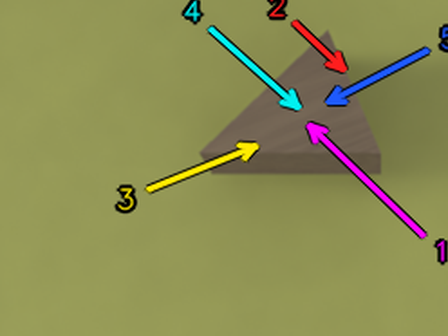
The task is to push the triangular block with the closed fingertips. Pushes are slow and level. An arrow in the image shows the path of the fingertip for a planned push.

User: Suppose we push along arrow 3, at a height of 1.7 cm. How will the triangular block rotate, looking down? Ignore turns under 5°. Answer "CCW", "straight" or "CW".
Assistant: straight
